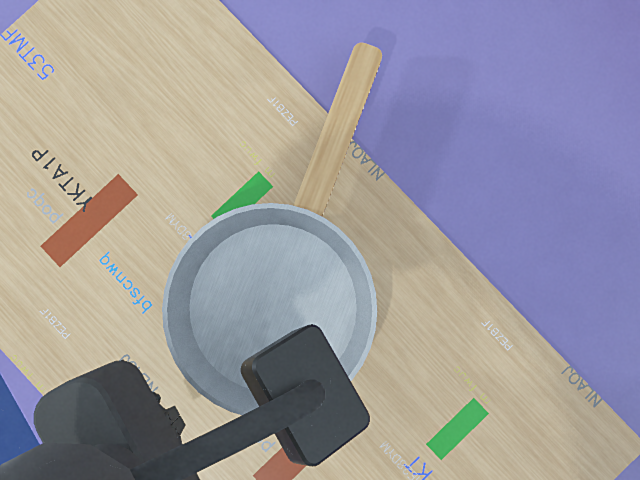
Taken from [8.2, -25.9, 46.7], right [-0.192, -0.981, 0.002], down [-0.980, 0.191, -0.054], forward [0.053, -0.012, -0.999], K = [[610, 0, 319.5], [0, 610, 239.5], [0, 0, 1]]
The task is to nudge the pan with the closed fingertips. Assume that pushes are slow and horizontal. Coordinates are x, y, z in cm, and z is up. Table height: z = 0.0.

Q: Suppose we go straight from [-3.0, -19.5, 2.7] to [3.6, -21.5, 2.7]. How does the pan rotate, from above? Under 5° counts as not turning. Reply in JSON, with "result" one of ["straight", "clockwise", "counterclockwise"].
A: {"result": "straight"}
